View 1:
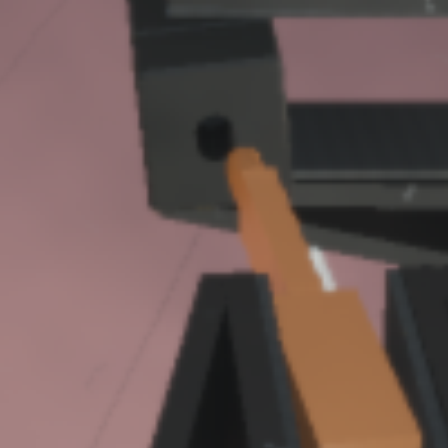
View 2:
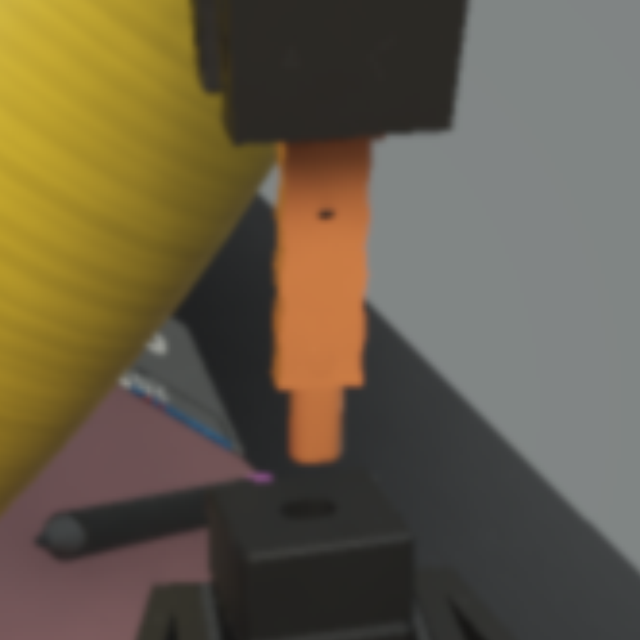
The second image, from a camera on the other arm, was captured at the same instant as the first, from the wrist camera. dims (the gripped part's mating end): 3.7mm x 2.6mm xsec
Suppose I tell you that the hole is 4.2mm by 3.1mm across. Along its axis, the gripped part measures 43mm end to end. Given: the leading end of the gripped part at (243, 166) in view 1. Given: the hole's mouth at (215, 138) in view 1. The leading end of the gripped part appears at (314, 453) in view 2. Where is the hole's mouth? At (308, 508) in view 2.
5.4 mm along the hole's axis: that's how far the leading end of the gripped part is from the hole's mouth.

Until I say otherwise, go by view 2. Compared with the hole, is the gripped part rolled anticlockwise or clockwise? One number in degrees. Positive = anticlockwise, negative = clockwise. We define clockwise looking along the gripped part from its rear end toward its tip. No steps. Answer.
-5
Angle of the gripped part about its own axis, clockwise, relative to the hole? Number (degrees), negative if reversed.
5
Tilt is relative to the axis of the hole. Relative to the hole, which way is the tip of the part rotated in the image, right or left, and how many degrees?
Left, 2 degrees
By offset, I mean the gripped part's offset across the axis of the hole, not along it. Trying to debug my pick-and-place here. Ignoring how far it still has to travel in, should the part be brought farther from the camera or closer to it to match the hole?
Farther
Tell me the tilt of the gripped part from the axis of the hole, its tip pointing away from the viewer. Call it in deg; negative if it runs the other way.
5
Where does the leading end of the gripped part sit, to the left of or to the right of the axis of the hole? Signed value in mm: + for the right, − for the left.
1
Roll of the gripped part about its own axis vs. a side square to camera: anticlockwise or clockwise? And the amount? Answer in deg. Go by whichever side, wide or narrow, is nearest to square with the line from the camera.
Can't tell exactly from this view: probably between 5 deg clockwise and 30 deg anticlockwise. I'd look again from closer, or from another side.
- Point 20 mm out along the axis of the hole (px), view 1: (236, 265)
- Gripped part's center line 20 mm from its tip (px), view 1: (294, 295)
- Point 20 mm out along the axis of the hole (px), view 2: (306, 253)
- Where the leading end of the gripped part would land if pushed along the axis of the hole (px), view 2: (315, 519)
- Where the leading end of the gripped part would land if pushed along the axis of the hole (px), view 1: (237, 135)
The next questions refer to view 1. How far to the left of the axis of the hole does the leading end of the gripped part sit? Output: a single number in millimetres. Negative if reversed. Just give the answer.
-2
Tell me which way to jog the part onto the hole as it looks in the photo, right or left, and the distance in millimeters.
Left, 2 millimeters
